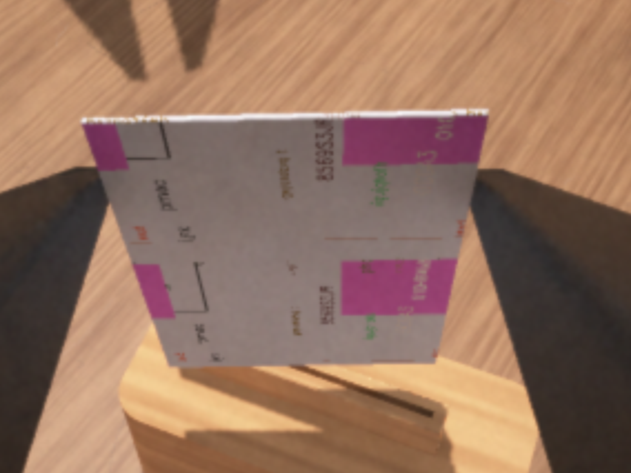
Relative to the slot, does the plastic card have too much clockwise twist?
No.
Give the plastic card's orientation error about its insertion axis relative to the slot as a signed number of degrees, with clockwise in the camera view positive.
-22°
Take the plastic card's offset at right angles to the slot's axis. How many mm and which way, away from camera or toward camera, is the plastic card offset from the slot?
2.0 mm toward the camera.
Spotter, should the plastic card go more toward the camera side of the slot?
No
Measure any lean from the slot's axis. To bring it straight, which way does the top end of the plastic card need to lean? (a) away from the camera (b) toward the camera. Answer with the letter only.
a
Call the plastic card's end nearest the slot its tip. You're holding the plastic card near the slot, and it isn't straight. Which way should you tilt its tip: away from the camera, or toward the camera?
toward
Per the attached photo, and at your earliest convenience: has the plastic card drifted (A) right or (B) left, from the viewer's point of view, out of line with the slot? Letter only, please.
B
